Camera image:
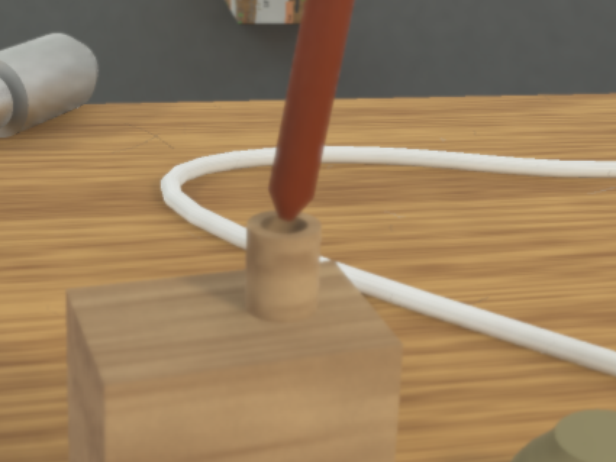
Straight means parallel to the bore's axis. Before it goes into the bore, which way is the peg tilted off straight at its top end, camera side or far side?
Far side

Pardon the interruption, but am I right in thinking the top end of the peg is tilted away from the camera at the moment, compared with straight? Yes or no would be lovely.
Yes

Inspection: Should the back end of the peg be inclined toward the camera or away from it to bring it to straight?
The back end should be inclined 3° toward the camera.

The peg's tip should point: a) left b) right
b

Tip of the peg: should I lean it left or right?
Right.

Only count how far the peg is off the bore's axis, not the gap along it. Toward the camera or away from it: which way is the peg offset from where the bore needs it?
Toward
